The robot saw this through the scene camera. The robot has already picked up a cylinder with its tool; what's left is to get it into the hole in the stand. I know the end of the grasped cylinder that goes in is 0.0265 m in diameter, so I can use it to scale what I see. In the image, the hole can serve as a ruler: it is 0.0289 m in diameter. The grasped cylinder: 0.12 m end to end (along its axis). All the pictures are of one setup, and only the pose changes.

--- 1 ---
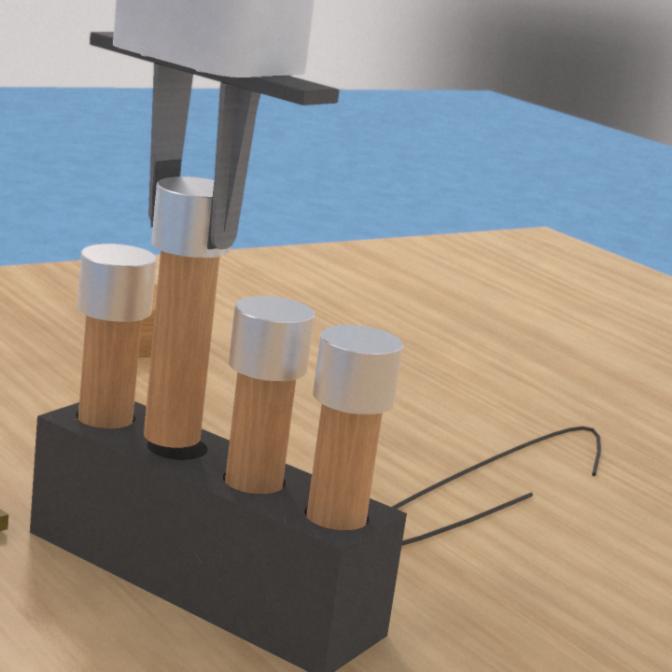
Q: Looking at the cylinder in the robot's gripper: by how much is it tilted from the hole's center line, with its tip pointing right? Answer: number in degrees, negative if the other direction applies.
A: 0
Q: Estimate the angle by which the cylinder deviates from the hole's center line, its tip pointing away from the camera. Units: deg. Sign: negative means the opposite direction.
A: 0
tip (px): [172, 435]

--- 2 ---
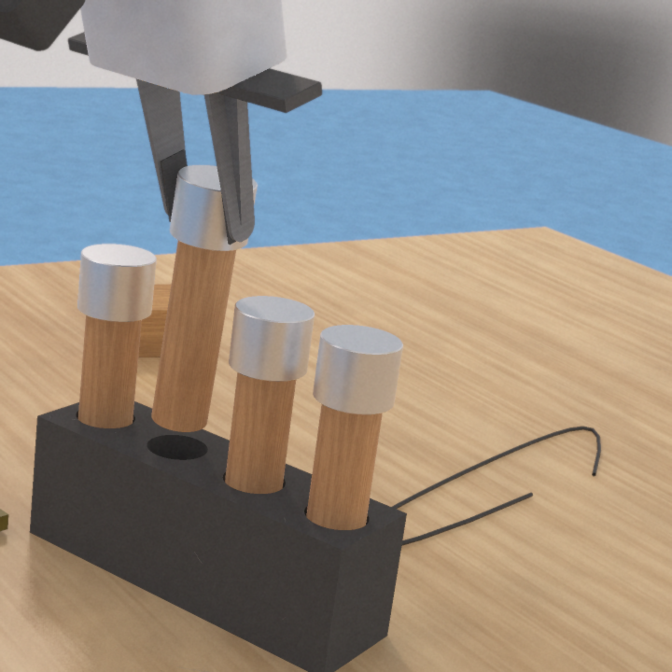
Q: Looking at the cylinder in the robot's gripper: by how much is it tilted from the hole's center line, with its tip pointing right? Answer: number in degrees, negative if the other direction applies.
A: -3
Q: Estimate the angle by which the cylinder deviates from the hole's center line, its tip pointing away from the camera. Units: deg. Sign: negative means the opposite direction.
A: 4
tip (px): [179, 418]

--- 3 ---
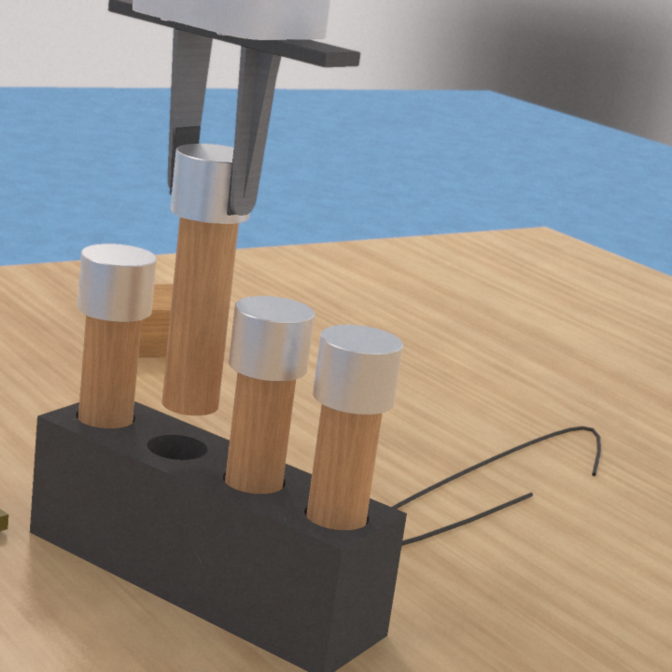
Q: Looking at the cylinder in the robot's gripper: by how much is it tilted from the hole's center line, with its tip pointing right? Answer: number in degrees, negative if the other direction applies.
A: 0
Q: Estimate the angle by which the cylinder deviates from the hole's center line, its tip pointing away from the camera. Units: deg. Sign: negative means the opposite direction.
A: 0
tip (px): [190, 404]

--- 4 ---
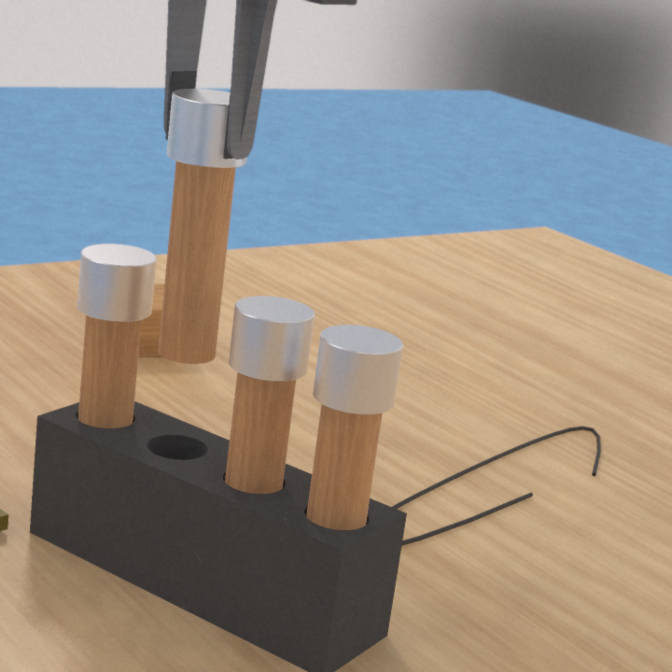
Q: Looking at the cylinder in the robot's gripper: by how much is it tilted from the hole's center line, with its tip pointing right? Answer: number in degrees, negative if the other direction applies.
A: 0
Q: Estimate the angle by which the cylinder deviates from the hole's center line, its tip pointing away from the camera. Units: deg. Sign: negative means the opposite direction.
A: 0
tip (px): [186, 353]

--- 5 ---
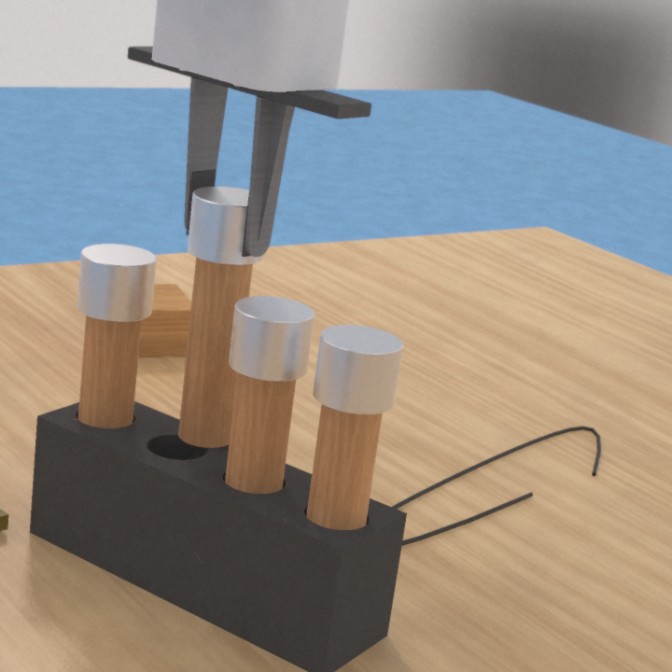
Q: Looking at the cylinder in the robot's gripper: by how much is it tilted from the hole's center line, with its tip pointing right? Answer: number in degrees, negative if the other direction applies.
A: 0
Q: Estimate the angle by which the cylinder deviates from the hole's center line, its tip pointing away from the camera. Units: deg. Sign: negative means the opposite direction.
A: 0
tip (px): [205, 436]

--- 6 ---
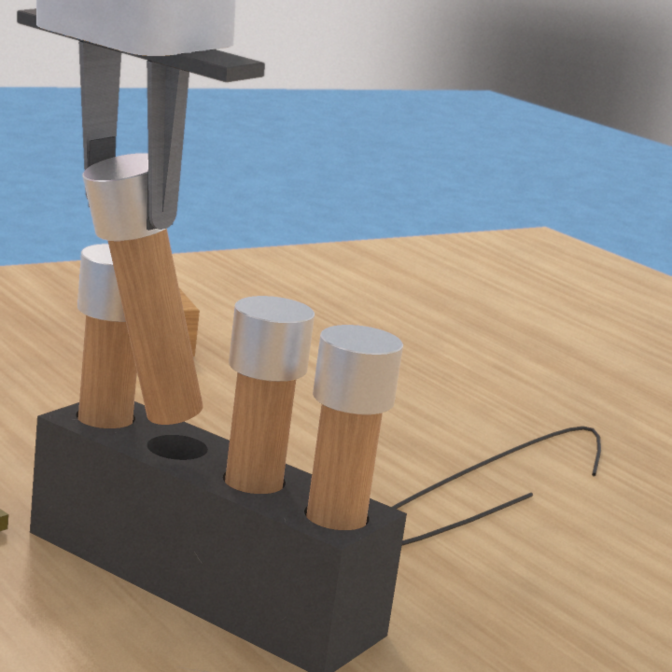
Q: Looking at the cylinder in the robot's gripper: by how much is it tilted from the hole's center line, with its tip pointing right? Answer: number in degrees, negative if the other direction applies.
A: 16
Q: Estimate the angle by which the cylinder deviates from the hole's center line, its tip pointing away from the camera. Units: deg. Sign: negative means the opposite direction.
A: 5
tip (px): [175, 410]

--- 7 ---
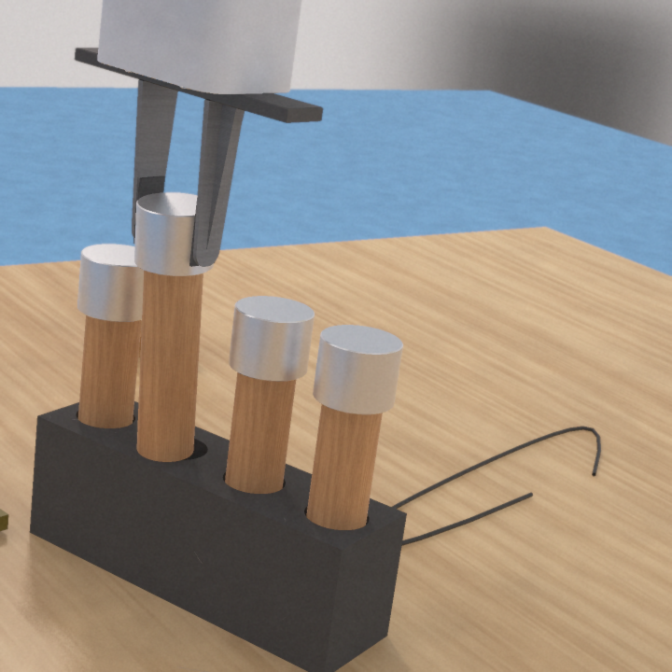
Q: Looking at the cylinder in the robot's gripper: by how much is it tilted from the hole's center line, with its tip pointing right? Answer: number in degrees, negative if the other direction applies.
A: 3
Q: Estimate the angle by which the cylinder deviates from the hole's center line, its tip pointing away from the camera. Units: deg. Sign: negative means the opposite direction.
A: 3
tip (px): [165, 449]

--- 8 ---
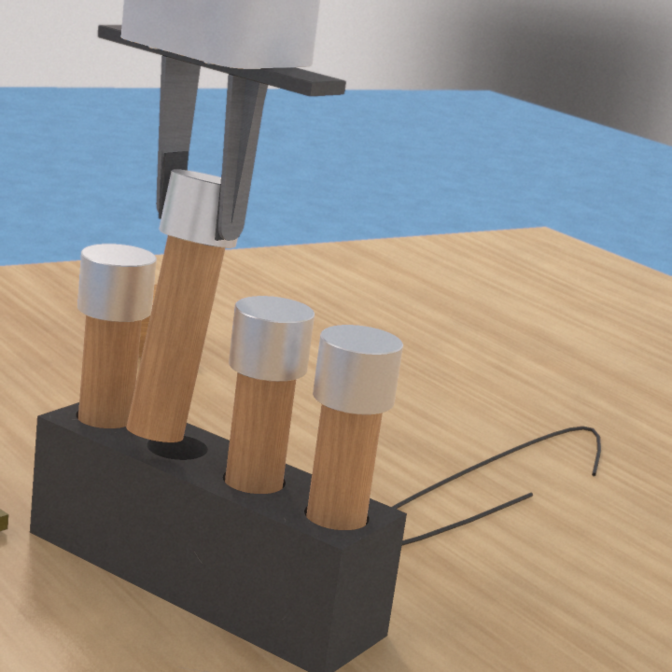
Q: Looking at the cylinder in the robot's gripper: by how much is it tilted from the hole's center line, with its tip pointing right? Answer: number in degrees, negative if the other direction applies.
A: -7
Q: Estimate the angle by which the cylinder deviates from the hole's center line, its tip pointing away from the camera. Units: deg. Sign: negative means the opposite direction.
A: -8
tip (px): [154, 432]
